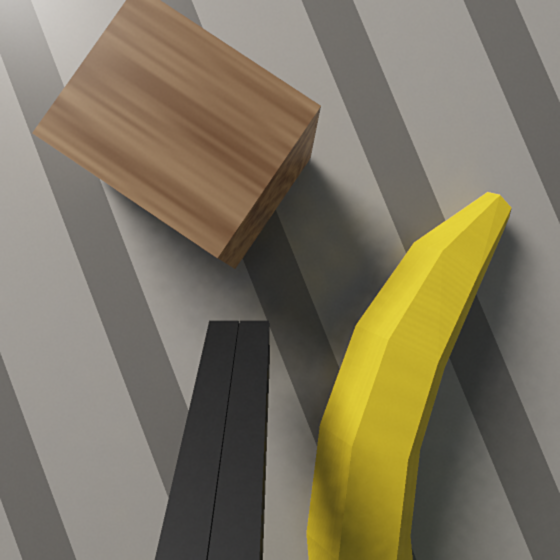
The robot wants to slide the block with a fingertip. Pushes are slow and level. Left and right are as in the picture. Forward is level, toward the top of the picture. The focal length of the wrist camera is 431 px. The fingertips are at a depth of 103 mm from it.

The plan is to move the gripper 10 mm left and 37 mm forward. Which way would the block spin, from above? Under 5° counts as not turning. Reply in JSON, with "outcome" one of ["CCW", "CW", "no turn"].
{"outcome": "no turn"}
